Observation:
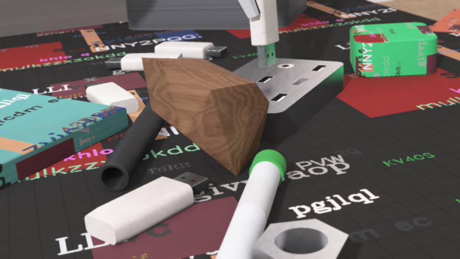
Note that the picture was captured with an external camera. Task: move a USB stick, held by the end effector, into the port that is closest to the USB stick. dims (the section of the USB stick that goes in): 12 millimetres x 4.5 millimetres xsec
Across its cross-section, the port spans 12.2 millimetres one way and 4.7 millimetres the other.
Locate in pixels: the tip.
[267, 65]

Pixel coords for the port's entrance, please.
[265, 79]

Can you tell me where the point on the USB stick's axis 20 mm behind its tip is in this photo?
[264, 28]

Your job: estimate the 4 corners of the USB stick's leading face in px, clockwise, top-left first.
[258, 67], [268, 63], [276, 63], [265, 67]

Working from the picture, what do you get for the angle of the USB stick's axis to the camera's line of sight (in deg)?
81

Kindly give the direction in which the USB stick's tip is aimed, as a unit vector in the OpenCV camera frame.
[0.09, 0.97, 0.24]

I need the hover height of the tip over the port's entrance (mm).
7.8

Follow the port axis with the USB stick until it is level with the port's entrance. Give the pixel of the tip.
[268, 79]

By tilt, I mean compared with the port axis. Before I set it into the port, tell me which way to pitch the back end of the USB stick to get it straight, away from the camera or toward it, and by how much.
Toward the camera by 6°

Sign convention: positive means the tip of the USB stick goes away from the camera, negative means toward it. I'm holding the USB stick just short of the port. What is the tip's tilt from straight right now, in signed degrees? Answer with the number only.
-6

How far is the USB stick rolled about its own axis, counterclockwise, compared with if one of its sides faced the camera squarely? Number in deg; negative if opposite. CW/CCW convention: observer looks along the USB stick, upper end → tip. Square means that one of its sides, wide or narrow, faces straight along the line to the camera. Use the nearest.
-28

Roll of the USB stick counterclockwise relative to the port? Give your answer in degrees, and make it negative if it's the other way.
-2

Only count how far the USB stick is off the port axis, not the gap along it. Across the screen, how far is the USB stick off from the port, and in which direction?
1.5 mm to the right

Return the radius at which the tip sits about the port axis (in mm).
1.6
